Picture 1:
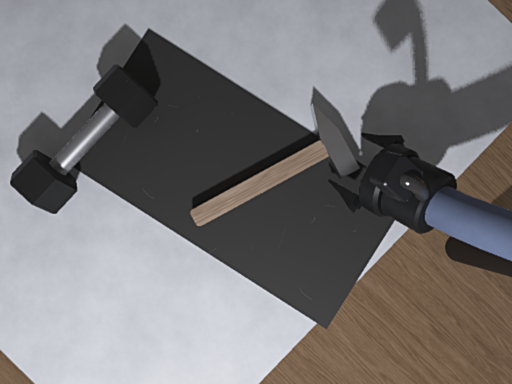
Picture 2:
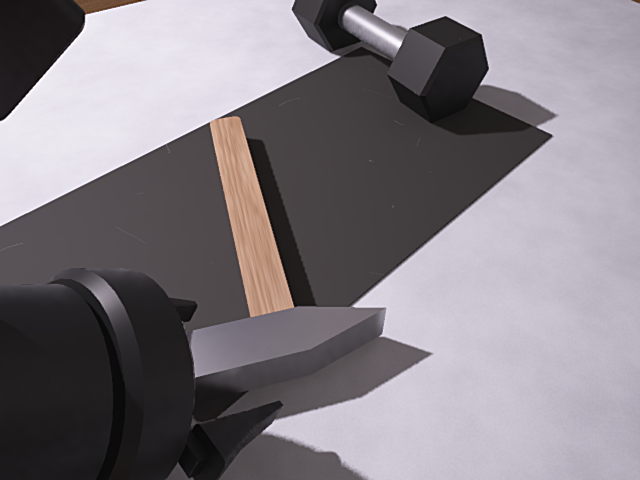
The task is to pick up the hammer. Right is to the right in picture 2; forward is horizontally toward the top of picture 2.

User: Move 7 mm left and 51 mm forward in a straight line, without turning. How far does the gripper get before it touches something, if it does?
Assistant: About 22 mm
